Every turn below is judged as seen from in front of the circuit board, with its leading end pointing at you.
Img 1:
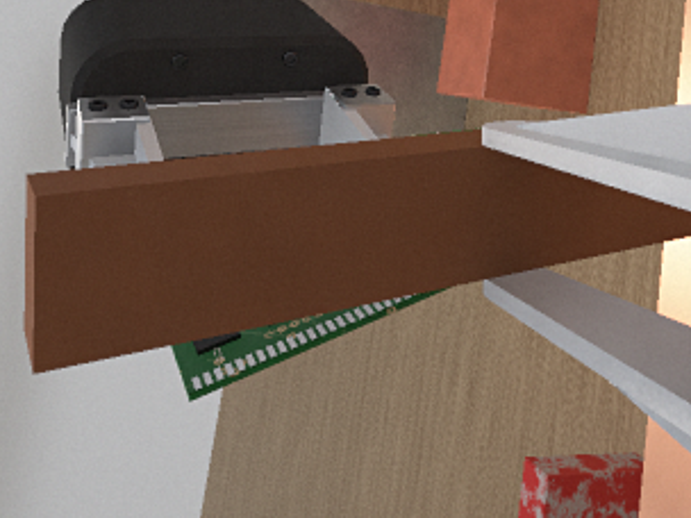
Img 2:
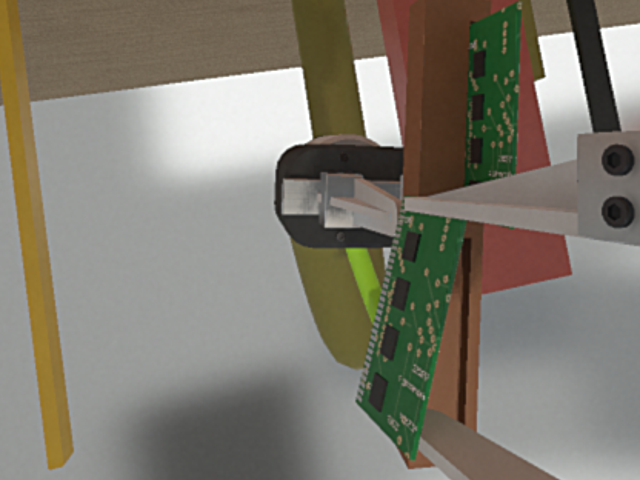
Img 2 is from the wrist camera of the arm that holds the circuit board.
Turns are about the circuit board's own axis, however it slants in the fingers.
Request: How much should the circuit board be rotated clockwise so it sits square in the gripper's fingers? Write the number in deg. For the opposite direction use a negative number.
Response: 14
